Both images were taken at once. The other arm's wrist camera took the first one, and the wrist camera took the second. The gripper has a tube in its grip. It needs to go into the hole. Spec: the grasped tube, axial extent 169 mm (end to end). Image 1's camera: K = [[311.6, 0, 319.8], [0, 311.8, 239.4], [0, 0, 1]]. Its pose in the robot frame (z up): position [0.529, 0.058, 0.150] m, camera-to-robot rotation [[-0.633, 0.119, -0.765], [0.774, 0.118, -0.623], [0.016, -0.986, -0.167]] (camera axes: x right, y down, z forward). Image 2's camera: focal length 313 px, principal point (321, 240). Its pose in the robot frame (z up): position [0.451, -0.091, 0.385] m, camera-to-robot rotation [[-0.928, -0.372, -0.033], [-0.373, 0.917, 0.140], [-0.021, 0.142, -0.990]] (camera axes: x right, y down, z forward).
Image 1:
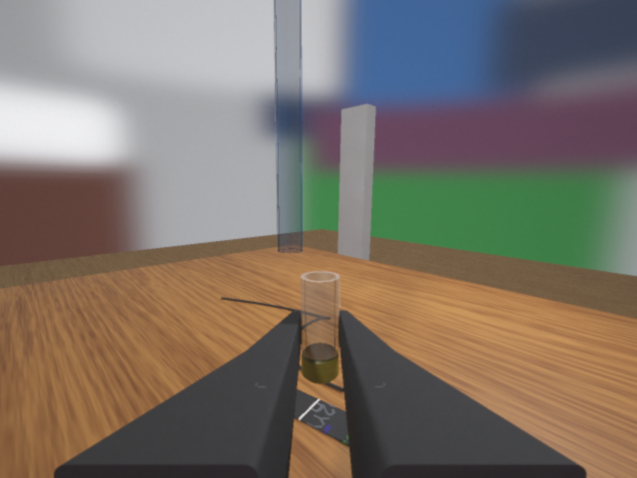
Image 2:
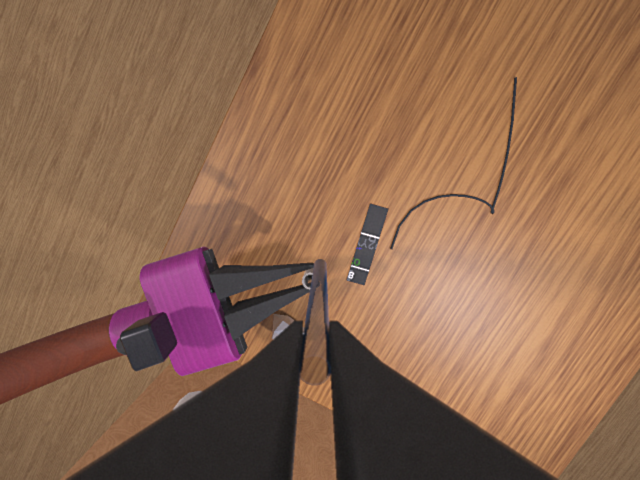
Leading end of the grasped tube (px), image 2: (320, 264)
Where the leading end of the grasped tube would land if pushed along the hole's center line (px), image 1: (290, 267)
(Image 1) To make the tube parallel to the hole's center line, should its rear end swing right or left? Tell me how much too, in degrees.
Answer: 0.3° left
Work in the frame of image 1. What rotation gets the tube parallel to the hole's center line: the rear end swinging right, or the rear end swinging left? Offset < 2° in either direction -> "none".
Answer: none
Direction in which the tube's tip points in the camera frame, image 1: [0.00, 0.99, 0.15]
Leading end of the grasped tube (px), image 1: (290, 250)
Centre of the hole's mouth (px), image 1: (320, 276)
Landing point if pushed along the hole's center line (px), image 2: (320, 263)
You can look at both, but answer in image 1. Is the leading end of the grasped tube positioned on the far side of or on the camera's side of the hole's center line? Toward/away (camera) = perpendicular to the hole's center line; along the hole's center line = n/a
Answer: Far side
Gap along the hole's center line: 7.5 mm
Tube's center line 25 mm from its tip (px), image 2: (319, 271)
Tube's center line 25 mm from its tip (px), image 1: (289, 191)
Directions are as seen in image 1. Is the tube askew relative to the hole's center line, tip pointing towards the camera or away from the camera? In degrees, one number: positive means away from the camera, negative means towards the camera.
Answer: -1.0
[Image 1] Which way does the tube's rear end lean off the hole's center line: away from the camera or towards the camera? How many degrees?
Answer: 1.0° away
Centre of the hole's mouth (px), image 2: (310, 281)
